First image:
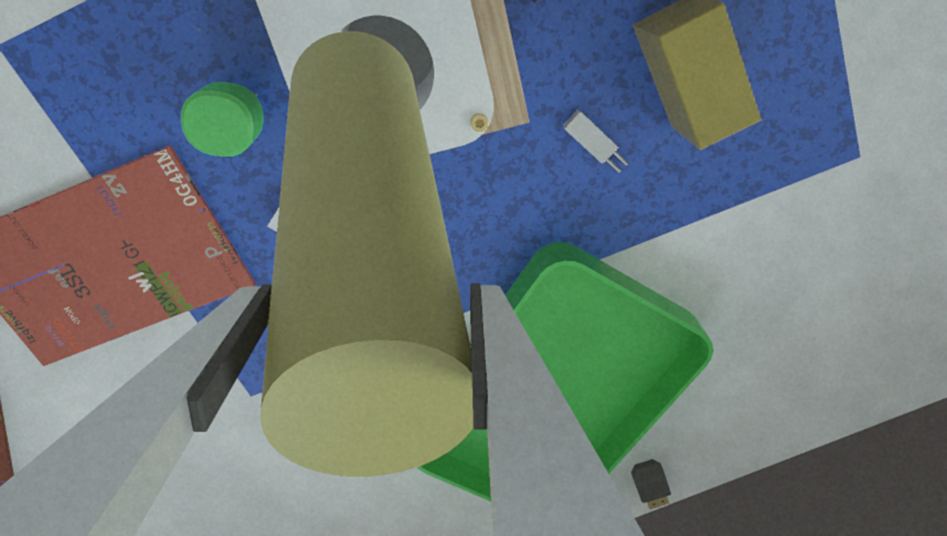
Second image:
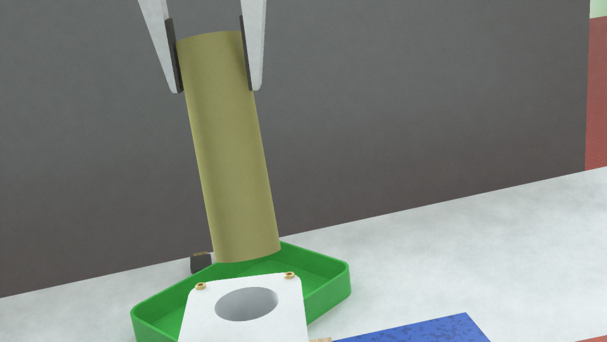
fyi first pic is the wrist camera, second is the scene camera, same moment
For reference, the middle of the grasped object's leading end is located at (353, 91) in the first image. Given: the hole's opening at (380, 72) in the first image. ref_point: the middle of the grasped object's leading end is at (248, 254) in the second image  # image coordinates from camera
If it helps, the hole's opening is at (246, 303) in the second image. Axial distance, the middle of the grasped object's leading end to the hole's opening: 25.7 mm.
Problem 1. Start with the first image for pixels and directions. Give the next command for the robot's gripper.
Swing the grasped object's back end 7° to the left and 15° toward the top of the picture, pivoting on its leading end. Shift the grasped object 5 mm to the right. Then push it straight in.
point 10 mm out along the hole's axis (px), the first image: (377, 79)
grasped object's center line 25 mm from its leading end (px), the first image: (356, 143)
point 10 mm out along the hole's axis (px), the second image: (243, 284)
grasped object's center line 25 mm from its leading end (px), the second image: (238, 200)
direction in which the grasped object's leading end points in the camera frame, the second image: [0.17, 0.98, 0.06]
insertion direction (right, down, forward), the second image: [0.11, 0.94, 0.33]
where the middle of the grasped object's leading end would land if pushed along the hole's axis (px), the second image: (255, 303)
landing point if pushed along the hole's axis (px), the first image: (364, 72)
